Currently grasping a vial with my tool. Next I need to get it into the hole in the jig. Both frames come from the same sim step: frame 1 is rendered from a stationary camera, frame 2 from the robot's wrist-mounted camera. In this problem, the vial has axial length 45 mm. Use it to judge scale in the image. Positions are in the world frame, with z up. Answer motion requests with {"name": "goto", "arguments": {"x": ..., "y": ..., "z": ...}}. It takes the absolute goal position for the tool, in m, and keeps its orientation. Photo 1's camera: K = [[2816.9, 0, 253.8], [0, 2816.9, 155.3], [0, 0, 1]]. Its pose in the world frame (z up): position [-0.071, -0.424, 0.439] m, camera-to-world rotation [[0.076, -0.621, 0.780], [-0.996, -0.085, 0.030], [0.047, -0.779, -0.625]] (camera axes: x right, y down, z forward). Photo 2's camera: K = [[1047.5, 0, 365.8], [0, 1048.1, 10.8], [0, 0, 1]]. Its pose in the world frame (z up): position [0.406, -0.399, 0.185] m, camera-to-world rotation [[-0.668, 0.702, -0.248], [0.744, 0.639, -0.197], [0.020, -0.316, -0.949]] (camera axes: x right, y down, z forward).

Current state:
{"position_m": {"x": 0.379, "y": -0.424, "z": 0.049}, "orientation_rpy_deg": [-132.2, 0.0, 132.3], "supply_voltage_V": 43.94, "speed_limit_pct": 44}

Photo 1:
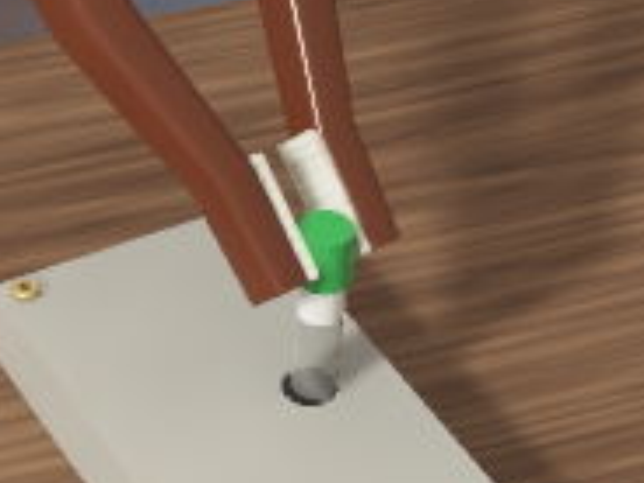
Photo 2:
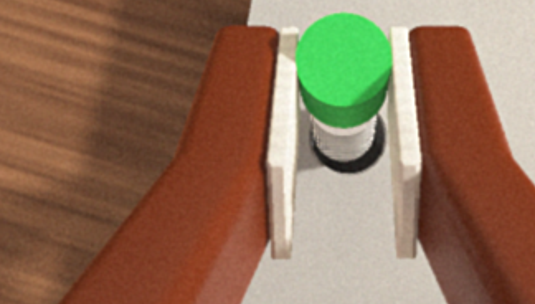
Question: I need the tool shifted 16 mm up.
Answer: {"name": "goto", "arguments": {"x": 0.379, "y": -0.424, "z": 0.065}}
